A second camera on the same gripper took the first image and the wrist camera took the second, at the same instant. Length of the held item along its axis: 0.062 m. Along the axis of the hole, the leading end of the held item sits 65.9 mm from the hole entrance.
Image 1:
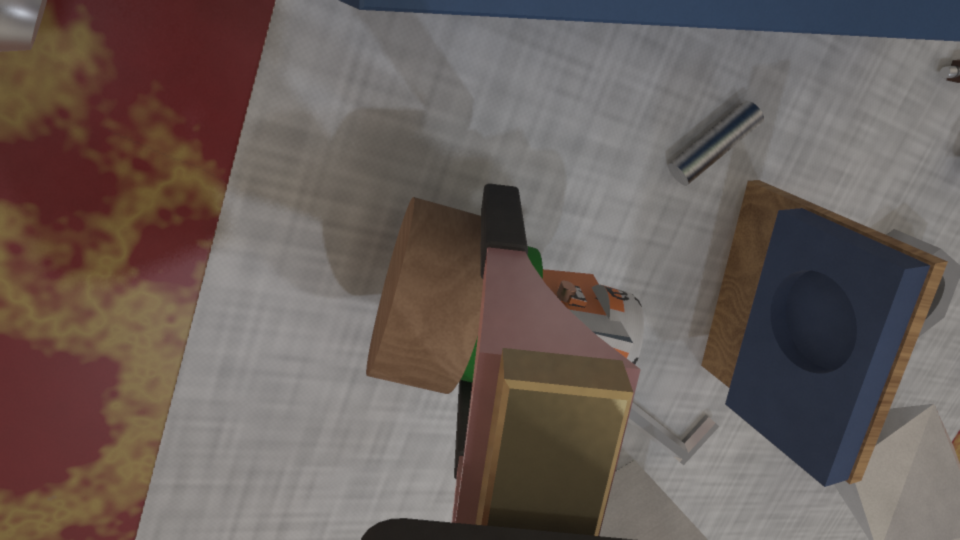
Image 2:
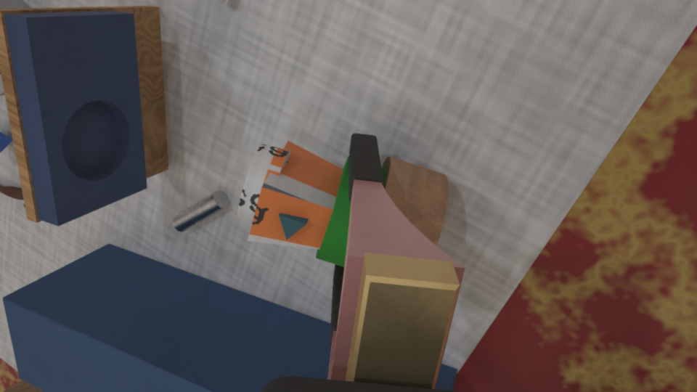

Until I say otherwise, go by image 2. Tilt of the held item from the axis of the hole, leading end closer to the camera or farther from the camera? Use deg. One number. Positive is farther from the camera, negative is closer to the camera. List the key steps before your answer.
If it were straight, the held item would be seen about 59° from end-on
It's seen about 83° from end-on
Its back end leans 83 - 59 = 24° farther from the camera, so its leading end points closer to the camera
=> -24

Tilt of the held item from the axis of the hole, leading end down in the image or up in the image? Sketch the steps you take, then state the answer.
Leading end at (250, 180)
30 mm back along its center line: (334, 207)
If it were straight, that would be at (329, 201)
The difference has a component of 4.8 px down in the image
At about 3.01 px/mm, that's 4.8 / 3.01 = 1.6 mm
Its back end leans asin(1.6 / 30) = 3° that way, so its leading end points up in the image
=> Up

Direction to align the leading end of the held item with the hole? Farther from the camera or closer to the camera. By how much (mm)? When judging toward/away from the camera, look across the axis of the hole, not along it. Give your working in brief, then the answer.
Image 2: leading end at (250, 180), hole at (98, 141)
Image 1: leading end at (620, 343), hole at (810, 321)
Let g be the gap along the axis, d the offset away from image 2's camera, and s the offset downward in image 2
s ≈ -0.2 mm
In image 2 it looks 47.9 mm out along the axis: 0.69 g + 0.73 d = 47.9
In image 1 it looks -3.2 mm across the axis (down is positive): -0.89 d - 0.45 s = -3.2
Solving: g = 65.5 mm, d = 3.7 mm
=> 3.7 mm closer
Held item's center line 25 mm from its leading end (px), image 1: (531, 321)
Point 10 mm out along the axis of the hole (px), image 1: (785, 326)
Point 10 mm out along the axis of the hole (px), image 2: (118, 146)
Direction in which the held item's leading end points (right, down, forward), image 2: [-0.95, -0.31, -0.06]
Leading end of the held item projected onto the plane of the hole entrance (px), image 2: (106, 142)
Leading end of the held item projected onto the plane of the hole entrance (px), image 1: (803, 312)

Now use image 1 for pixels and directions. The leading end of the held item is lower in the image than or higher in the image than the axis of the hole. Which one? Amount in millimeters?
3.2 mm higher

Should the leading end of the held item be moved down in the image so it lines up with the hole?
Yes

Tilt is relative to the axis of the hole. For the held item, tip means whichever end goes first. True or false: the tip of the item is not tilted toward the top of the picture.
True

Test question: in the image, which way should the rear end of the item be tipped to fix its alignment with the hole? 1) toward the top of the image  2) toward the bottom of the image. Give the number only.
2
